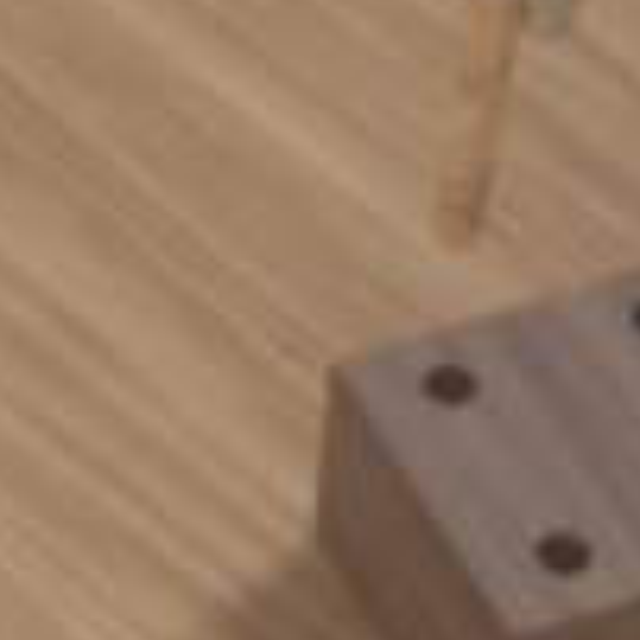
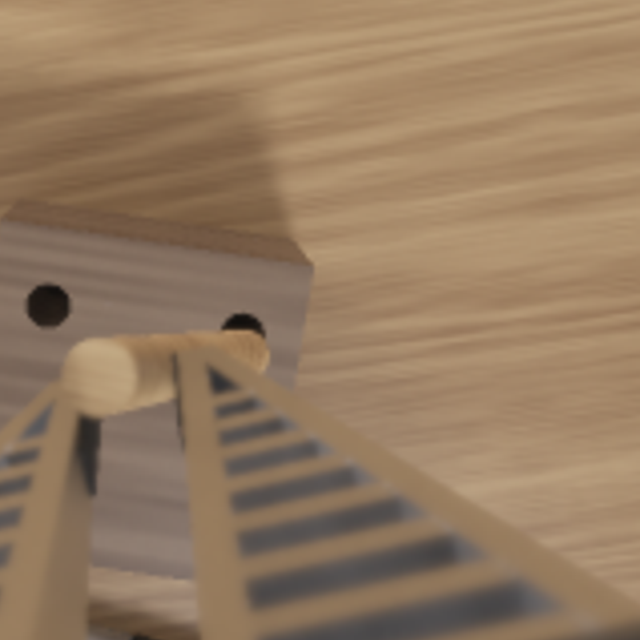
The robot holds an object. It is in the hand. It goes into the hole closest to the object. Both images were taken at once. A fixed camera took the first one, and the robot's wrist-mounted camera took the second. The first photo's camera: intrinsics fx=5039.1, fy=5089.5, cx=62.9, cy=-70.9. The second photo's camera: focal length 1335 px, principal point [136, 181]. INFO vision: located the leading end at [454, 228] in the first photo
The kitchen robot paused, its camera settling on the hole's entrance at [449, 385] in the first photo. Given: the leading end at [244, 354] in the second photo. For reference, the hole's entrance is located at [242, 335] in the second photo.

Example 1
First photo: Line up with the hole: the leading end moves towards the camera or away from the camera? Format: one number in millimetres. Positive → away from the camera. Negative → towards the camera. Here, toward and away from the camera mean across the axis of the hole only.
+4.0

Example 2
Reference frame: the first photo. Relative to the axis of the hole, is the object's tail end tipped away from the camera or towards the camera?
Towards

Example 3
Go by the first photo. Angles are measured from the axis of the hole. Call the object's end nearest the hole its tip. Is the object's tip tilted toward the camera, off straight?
No.

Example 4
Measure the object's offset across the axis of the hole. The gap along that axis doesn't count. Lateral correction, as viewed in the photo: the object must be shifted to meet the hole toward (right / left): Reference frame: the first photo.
Right

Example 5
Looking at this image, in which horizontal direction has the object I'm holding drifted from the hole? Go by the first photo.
To the left.
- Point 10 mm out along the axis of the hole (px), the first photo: [456, 331]
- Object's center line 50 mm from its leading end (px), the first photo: [489, 32]
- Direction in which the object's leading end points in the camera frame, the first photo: [-0.02, 0.52, 0.86]
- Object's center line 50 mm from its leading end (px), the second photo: [155, 368]
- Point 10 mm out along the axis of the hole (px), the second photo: [246, 348]
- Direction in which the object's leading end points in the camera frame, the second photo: [0.26, 0.10, 0.96]
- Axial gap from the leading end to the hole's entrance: 32.4 mm
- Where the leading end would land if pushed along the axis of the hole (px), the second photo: [231, 311]
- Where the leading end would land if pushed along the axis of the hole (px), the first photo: [433, 404]

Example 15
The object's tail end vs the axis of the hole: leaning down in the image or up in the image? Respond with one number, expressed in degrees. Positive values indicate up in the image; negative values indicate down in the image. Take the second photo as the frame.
+10
